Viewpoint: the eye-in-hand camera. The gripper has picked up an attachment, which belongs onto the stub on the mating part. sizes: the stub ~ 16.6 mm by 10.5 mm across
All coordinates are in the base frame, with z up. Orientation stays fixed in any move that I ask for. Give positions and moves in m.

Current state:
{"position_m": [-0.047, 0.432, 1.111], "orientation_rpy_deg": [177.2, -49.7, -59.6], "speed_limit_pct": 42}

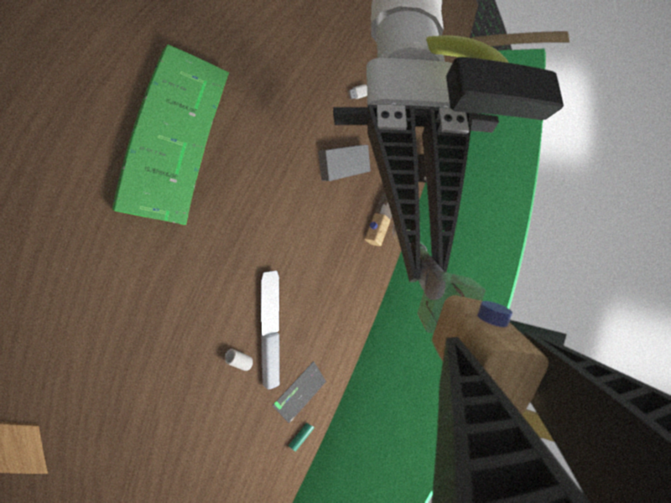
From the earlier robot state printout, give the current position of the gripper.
[-0.047, 0.432, 1.111]
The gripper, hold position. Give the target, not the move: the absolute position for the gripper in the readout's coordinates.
[-0.047, 0.432, 1.111]
